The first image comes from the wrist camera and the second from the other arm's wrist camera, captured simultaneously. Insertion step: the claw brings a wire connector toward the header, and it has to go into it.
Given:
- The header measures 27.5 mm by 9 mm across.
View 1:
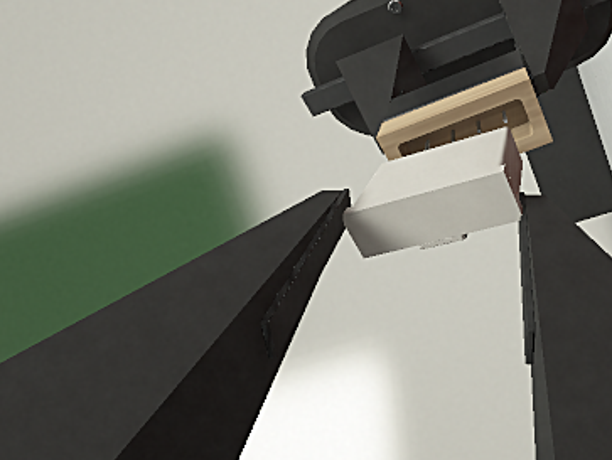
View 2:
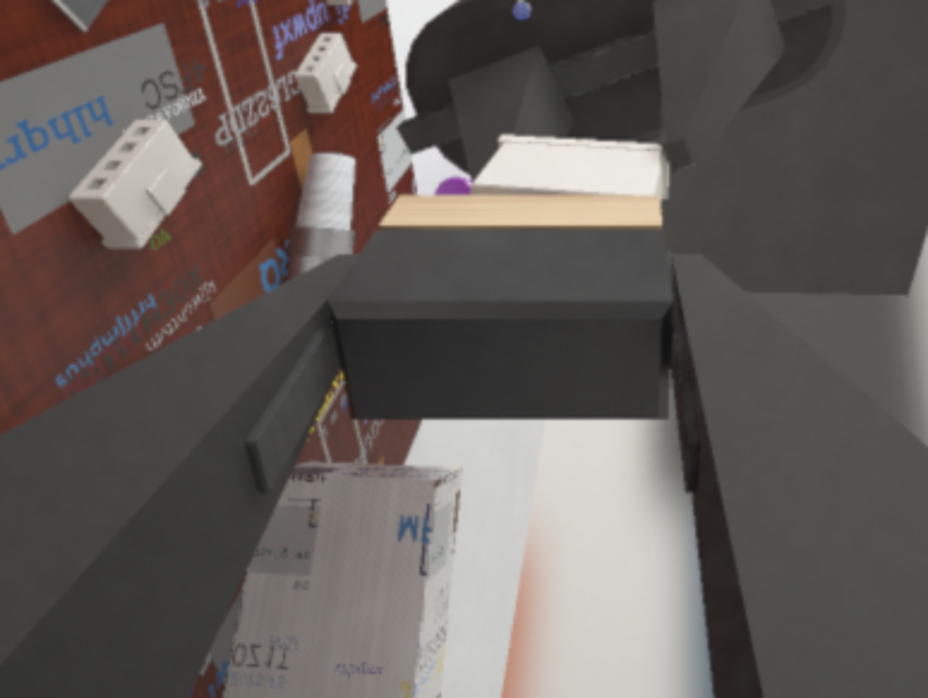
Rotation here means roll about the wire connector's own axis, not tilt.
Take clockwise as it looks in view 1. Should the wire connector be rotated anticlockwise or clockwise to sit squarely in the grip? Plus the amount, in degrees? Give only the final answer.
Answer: 21 degrees clockwise
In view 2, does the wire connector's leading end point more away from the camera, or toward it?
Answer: toward
